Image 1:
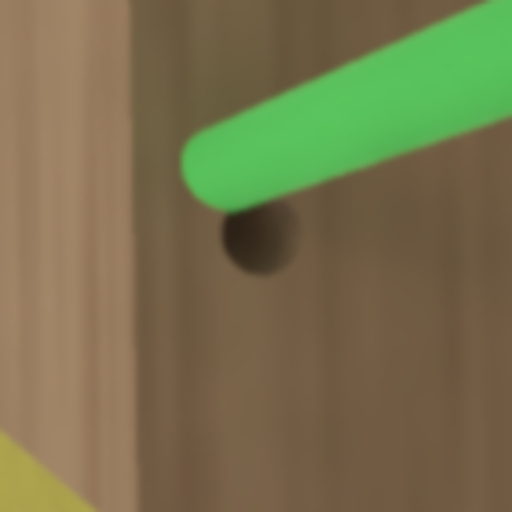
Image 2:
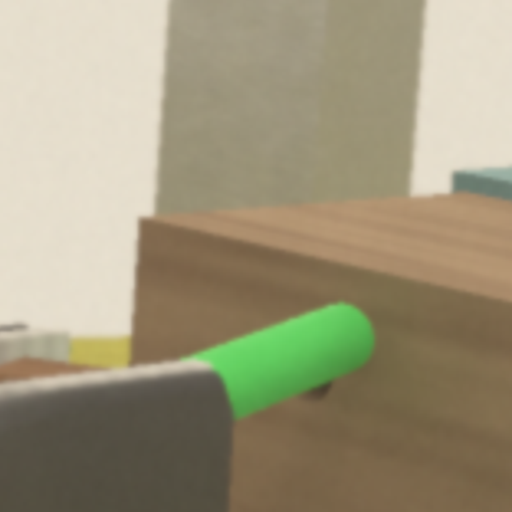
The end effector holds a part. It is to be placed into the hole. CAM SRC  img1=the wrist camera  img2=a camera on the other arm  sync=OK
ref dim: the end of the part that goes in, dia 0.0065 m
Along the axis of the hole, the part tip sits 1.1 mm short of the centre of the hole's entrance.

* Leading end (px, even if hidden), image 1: [219, 170]
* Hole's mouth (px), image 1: [261, 234]
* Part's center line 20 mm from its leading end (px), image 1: [366, 112]
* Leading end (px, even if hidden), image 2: [344, 337]
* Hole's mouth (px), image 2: [308, 367]
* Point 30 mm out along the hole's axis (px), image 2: [75, 398]
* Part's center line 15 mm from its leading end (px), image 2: [278, 362]
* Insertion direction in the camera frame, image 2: [0.70, -0.05, 0.71]
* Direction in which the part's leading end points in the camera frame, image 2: [0.42, -0.11, 0.90]
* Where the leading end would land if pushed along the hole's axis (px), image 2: [351, 336]
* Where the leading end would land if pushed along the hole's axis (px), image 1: [212, 168]
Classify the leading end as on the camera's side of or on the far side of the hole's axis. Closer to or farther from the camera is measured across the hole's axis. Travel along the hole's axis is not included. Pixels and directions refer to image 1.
Camera's side
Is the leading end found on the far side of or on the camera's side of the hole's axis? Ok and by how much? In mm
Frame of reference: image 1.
5.4 mm to the camera's side
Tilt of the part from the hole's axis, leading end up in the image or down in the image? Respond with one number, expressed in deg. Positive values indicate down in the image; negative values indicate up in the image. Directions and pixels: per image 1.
19
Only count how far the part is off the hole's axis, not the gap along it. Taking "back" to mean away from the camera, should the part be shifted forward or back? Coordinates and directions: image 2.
back
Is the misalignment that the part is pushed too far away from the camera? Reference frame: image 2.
No
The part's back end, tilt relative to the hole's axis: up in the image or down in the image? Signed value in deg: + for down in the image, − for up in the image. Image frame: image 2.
6
